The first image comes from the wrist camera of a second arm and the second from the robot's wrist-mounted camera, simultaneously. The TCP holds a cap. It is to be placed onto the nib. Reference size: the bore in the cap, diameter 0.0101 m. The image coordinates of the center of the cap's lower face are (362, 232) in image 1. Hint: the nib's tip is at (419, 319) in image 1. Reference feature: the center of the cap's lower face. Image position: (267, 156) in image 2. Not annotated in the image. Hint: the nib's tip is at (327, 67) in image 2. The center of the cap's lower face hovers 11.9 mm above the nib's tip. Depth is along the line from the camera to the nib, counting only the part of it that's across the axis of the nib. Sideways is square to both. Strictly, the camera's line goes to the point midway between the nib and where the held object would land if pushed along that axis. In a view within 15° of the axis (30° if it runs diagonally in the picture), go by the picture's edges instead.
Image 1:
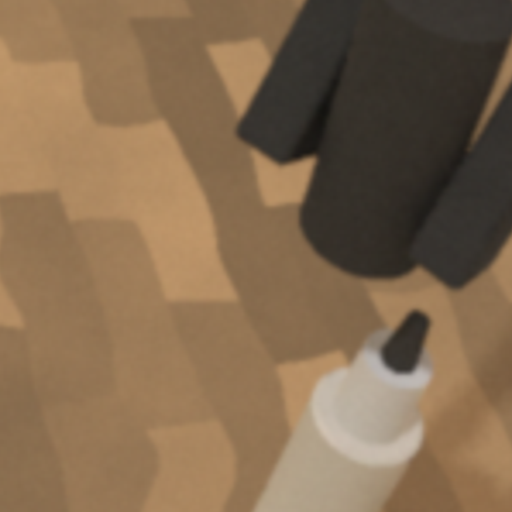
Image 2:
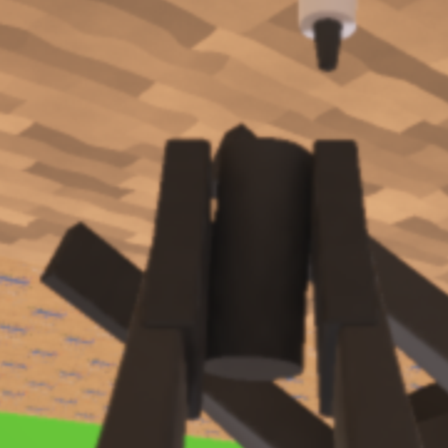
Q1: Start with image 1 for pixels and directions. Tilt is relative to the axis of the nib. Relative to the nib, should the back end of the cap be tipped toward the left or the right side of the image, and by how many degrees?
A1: Toward the right side, 2 degrees
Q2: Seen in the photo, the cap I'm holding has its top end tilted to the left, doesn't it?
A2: Yes
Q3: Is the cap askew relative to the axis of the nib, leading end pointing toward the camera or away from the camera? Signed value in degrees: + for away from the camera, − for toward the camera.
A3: 0
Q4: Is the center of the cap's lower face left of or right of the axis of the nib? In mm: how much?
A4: 9.7 mm left
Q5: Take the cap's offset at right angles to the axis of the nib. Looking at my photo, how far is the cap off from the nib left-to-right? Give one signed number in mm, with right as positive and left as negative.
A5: -9.7 mm
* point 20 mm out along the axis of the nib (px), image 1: (481, 196)
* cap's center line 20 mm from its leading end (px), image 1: (414, 87)
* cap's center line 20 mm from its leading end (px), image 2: (258, 286)
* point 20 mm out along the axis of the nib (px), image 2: (327, 191)
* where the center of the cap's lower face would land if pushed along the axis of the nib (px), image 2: (269, 85)
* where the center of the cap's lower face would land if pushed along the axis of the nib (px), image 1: (329, 304)
